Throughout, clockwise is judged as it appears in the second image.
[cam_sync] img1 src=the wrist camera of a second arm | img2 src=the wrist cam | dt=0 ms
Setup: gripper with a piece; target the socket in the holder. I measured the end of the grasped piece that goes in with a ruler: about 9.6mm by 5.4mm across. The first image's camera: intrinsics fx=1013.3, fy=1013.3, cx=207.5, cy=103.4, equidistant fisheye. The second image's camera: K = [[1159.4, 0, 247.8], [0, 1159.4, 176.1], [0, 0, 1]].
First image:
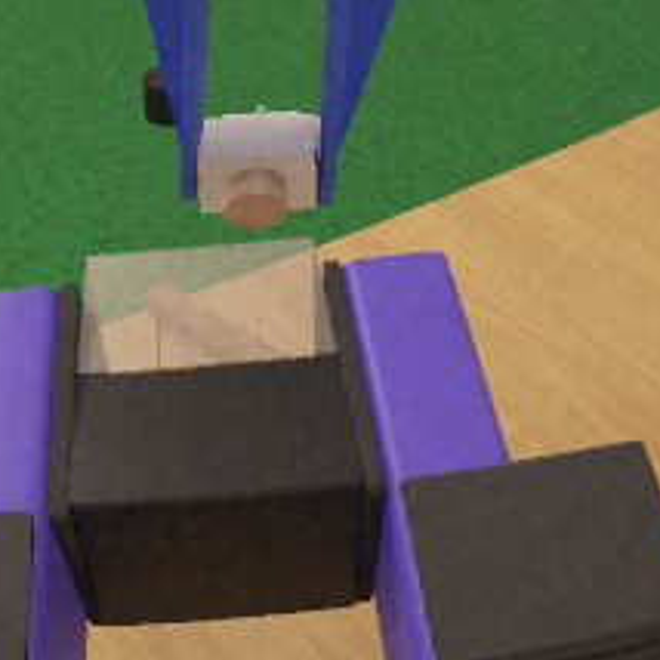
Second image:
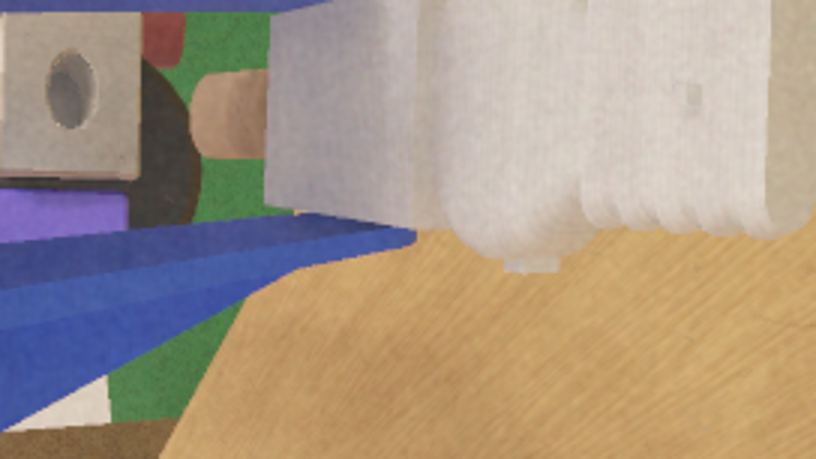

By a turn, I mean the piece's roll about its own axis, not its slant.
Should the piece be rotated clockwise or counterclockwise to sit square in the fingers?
Counterclockwise
